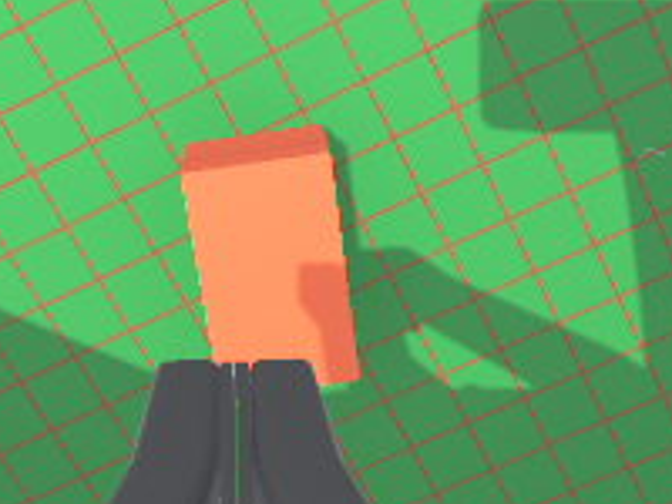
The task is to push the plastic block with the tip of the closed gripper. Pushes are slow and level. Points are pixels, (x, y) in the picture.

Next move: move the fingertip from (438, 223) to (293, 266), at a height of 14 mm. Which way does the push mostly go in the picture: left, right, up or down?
left

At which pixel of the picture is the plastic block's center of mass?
(271, 260)

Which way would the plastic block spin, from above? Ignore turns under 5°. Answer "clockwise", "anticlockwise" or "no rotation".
no rotation
